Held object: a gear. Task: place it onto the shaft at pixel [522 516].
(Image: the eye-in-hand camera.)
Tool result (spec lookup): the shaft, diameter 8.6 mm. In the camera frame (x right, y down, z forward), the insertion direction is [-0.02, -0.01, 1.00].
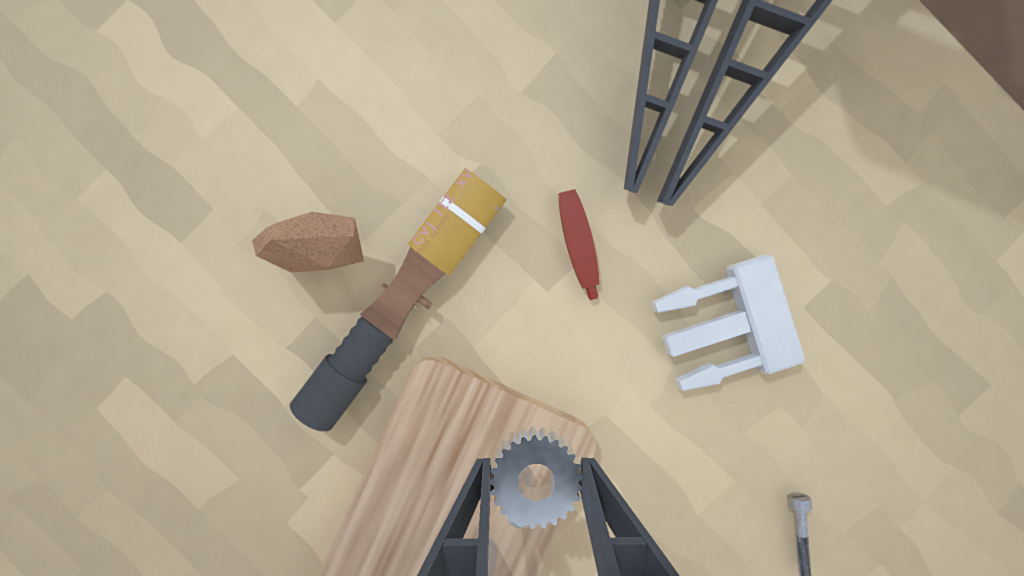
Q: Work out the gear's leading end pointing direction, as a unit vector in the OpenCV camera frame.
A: [-0.02, -0.01, 1.00]
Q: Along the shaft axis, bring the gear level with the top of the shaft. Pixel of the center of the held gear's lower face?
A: x=534, y=468
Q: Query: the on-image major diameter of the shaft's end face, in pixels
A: 20
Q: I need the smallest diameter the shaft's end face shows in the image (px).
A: 20
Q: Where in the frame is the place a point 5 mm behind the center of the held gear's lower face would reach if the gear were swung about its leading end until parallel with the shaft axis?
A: x=535, y=477
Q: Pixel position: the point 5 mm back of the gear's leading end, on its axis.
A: x=535, y=477
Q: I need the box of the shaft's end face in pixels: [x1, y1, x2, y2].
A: [512, 506, 532, 526]
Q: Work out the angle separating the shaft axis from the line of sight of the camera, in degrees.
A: 26.1
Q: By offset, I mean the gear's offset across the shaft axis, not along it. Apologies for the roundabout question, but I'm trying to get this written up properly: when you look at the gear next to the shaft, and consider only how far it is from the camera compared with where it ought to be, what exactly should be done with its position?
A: Move it farther from the camera
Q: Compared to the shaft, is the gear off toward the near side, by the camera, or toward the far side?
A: Toward the near side, 12.9 mm.
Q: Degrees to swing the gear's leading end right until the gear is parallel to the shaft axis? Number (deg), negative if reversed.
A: 0.0
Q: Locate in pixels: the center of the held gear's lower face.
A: x=534, y=470
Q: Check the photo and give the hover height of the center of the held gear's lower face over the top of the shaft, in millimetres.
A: 1.3
